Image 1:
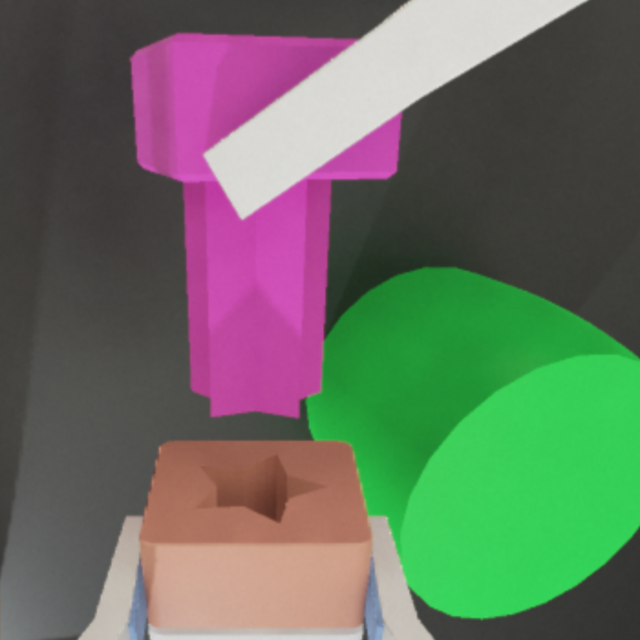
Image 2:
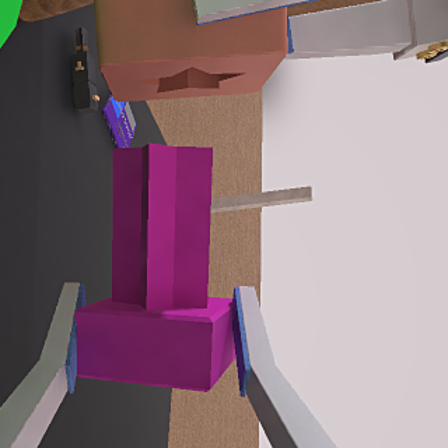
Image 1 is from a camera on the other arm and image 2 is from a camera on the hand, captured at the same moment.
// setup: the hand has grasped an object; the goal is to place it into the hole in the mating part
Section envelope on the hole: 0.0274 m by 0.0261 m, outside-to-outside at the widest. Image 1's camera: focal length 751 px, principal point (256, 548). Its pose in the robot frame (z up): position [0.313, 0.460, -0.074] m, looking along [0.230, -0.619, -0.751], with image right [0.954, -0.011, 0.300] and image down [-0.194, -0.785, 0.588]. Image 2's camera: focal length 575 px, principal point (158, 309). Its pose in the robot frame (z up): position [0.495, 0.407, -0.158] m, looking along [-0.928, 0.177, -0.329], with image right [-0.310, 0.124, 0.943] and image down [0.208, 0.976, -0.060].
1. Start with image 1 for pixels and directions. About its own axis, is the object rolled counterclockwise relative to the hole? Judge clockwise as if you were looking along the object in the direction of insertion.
Yes
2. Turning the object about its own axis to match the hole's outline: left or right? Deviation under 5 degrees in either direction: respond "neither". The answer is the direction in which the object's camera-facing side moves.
Left
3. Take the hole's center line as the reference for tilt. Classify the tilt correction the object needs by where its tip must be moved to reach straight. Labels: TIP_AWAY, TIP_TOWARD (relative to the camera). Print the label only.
TIP_AWAY
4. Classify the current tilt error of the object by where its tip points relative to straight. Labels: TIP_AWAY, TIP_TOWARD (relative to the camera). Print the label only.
TIP_TOWARD
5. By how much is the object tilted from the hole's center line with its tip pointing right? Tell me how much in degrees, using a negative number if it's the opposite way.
0
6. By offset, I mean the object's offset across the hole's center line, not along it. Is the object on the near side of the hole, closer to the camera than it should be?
No
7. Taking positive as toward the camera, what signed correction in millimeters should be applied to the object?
+7 mm
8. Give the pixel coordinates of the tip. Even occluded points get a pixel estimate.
(255, 397)
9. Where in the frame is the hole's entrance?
(256, 486)
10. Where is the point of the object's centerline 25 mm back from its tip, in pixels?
(256, 262)
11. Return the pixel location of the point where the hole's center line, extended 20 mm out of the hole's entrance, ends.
(256, 392)
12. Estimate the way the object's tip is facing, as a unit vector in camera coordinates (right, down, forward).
[-0.01, 0.87, 0.50]
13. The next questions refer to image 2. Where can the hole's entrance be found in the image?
(189, 81)
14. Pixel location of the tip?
(166, 149)
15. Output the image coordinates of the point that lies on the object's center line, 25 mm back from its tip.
(164, 248)
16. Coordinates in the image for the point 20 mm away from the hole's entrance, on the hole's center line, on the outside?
(193, 164)
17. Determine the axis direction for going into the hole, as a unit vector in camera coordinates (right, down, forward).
[-0.06, -0.98, -0.17]
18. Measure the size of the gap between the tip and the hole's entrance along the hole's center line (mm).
16 mm
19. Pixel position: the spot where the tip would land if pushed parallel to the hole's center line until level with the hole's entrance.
(162, 83)
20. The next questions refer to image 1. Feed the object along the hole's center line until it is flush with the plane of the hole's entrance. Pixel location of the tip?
(255, 470)
